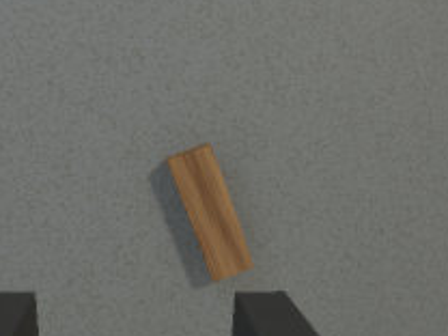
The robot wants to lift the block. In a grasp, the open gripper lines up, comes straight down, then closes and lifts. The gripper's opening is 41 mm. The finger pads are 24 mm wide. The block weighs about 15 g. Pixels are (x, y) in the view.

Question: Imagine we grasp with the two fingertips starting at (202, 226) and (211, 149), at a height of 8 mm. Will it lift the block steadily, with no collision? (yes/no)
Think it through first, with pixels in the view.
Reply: Way in: a finger hits the block at (204, 146).
Answer: no
